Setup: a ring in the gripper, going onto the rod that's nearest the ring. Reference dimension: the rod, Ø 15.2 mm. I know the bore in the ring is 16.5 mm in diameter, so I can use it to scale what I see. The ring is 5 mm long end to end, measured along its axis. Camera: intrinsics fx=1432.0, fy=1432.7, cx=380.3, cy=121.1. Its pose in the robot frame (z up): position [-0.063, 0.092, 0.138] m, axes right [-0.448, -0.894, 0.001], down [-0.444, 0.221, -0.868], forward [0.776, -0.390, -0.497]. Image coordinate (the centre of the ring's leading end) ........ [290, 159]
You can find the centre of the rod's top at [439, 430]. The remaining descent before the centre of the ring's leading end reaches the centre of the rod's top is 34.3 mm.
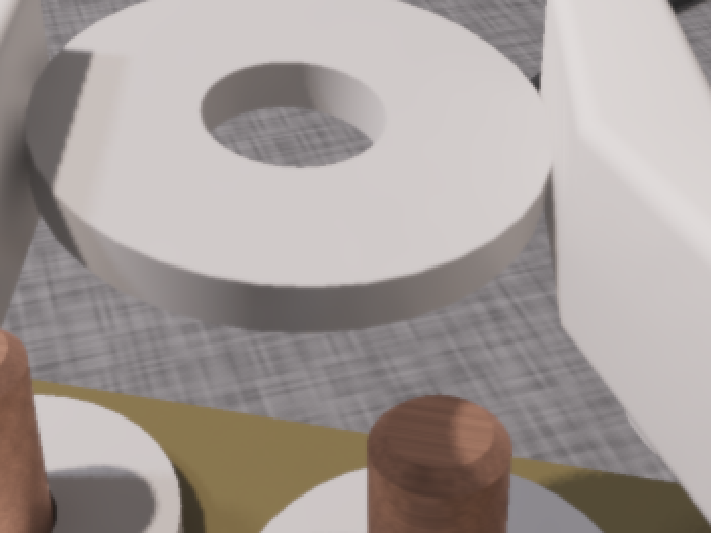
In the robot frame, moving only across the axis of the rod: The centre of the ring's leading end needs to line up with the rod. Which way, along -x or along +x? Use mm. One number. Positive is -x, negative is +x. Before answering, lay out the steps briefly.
Move right ≈ 14.3 mm, along [-0.44, -0.90, 0.00]
Move farther from the camera ≈ 2.1 mm, along [0.90, -0.44, 0.00]
x: 14.3 × -0.44 + 2.1 × 0.9 = -4.4 mm
Answer: 4.4

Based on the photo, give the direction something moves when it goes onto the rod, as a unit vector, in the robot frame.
[0.00, 0.00, -1.00]

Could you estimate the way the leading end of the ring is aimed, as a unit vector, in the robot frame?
[0.12, 0.04, -0.99]

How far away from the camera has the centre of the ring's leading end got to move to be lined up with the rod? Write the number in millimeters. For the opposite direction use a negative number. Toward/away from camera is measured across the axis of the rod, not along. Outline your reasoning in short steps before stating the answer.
Leading end at [290, 159], rod at [439, 430]
Gap along the axis ≈ 34.3 mm
Pushed straight on, it lands at [300, 445]
Its miss has a component of 14.3 px closer to the camera
Scale that way ≈ 6.67 px/mm
Offset = 14.3 / 6.67 = 2.1 mm
Answer: 2.1

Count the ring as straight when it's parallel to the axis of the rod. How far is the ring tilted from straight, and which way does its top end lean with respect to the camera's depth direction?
5 degrees, top end toward the camera

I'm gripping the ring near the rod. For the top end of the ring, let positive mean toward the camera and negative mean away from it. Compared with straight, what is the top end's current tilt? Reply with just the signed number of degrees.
5

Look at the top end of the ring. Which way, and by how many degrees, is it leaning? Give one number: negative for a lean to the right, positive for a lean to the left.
-5°

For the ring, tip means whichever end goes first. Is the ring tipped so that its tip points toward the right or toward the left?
Its tip points toward the left.

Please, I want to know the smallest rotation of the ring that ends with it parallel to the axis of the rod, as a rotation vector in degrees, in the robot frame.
[-2, 7, 0]
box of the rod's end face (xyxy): [386, 394, 493, 468]
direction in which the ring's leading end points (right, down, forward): [-0.09, 0.82, 0.57]
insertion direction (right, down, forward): [0.00, 0.87, 0.50]
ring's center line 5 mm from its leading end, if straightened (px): [289, 110]
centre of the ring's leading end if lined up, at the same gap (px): [448, 146]
